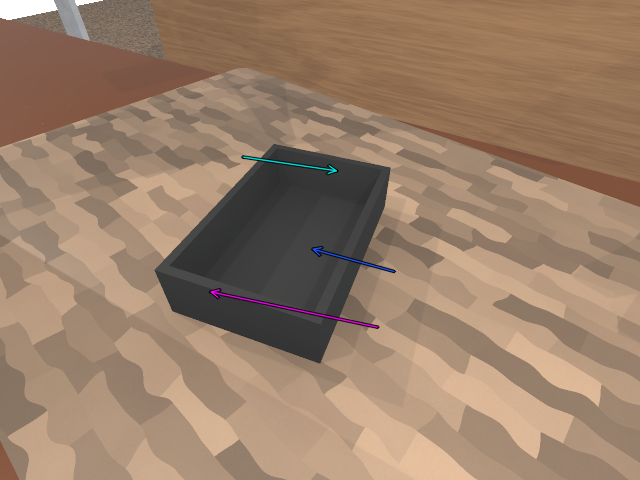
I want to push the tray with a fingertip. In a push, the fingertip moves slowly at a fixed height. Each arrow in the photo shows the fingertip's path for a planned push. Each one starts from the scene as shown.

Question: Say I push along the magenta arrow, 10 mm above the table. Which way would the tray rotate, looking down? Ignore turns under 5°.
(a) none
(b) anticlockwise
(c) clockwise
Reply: c

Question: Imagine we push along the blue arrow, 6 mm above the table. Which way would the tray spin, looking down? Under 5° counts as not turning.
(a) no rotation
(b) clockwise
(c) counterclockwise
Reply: a
